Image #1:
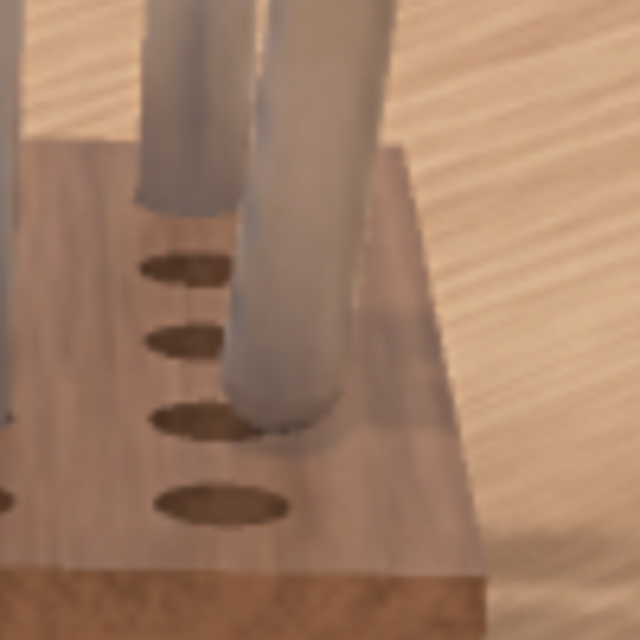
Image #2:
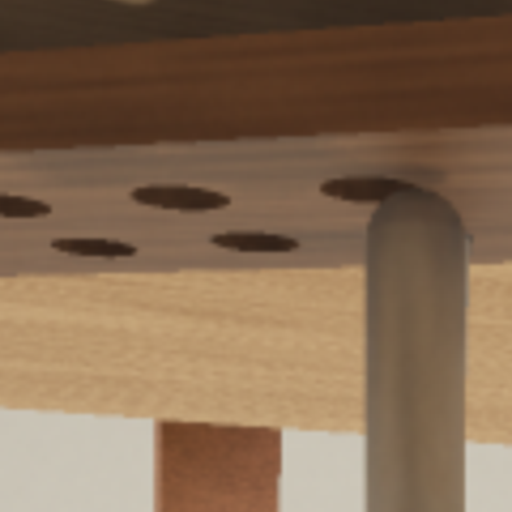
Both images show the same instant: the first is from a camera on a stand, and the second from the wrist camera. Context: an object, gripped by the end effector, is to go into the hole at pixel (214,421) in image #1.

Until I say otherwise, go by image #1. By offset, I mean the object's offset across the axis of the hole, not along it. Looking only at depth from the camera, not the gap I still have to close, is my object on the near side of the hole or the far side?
It's on the near side.

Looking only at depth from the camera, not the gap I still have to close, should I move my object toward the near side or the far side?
Toward the far side.

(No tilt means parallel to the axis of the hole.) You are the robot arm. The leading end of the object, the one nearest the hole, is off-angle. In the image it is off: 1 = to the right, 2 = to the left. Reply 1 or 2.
2

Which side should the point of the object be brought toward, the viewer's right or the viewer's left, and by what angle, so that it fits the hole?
The viewer's right, 4°

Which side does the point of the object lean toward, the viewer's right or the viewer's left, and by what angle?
The viewer's left, 4°

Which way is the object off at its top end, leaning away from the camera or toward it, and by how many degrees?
Toward the camera, 3°

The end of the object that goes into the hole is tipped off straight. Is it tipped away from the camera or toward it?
away

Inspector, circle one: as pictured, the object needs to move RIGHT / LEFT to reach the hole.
Left

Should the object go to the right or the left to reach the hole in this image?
The left

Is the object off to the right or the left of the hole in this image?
The right
